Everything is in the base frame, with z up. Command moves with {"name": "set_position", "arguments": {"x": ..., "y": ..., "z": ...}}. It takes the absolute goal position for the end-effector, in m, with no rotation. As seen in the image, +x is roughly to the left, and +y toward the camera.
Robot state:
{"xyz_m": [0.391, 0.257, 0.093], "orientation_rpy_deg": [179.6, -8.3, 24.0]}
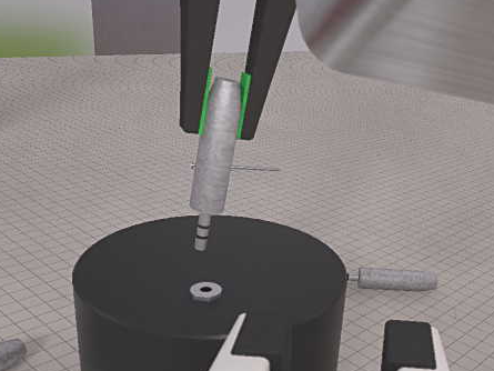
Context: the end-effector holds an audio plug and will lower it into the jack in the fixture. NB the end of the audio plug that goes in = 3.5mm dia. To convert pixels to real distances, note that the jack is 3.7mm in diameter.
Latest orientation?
[179.6, -8.3, 24.0]
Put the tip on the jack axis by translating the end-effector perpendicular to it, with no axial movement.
{"name": "set_position", "arguments": {"x": 0.388, "y": 0.263, "z": 0.093}}
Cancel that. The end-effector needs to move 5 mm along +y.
{"name": "set_position", "arguments": {"x": 0.391, "y": 0.262, "z": 0.093}}
